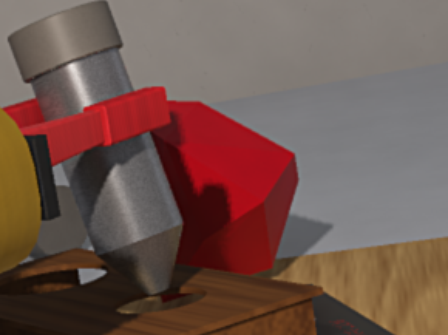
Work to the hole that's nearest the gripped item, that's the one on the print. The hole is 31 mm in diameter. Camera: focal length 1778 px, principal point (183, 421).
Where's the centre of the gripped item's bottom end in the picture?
(159, 291)
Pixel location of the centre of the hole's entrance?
(160, 299)
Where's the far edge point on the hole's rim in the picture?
(158, 289)
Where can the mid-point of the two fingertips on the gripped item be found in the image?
(106, 109)
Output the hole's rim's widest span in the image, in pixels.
94
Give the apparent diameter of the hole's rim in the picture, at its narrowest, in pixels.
22
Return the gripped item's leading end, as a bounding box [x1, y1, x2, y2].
[148, 287, 169, 295]
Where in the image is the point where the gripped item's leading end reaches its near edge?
(159, 292)
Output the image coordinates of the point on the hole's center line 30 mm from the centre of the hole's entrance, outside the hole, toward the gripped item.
(145, 210)
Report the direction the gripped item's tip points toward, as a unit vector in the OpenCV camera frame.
[0.35, 0.93, 0.13]
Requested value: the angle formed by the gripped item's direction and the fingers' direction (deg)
90
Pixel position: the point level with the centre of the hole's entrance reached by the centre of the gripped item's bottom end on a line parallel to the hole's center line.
(160, 298)
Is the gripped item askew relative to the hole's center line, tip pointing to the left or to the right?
Right
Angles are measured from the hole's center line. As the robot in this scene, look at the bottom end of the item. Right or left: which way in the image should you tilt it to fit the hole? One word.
left
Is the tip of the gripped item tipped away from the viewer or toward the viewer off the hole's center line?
Toward
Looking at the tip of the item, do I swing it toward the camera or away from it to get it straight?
Away
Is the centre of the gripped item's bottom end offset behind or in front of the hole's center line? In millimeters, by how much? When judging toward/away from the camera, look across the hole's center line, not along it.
2 mm behind
